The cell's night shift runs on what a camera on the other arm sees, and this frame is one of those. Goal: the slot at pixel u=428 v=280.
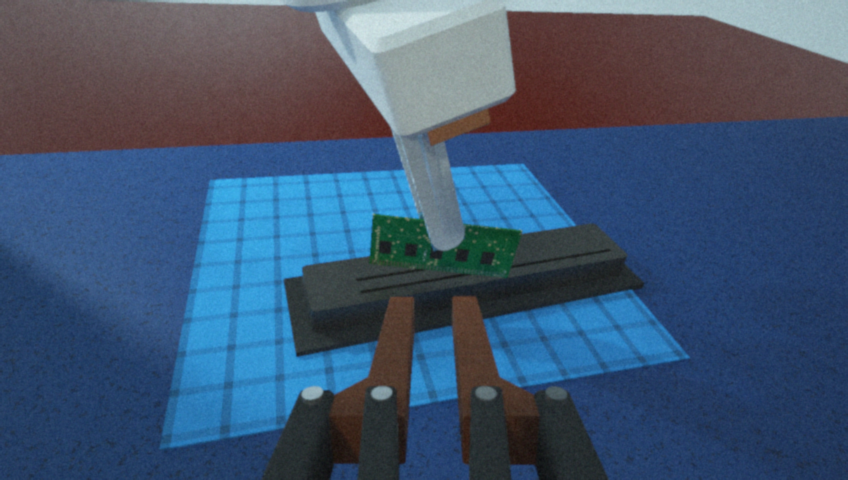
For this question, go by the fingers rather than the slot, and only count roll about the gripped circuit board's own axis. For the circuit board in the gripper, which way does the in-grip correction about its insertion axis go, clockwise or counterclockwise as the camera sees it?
counterclockwise
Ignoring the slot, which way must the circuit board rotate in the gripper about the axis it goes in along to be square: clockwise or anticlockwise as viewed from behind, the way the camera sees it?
anticlockwise
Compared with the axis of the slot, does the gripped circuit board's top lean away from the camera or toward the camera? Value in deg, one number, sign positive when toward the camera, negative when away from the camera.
4
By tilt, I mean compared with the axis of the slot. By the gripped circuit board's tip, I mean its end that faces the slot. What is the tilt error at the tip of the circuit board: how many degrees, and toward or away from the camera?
4° away from the camera
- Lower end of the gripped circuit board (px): (438, 270)
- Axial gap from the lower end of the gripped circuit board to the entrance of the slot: 9.0 mm
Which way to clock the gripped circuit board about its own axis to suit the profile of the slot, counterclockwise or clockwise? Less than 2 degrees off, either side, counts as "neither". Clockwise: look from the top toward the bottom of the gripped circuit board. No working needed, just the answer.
Counterclockwise
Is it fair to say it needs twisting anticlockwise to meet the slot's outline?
Yes
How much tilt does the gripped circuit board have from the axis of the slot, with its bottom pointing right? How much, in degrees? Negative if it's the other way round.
-3
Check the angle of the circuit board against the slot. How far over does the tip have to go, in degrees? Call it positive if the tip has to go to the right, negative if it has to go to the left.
+3°
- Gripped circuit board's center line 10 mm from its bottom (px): (441, 257)
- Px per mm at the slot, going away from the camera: 1.1
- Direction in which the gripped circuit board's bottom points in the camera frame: [-0.12, 0.75, 0.65]
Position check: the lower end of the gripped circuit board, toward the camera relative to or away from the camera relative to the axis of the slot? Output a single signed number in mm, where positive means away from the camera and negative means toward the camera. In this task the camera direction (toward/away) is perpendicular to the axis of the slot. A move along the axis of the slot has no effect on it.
-0.4
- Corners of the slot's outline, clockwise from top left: (361, 290), (488, 269), (490, 271), (362, 293)
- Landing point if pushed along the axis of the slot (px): (437, 282)
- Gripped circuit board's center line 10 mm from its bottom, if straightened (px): (440, 256)
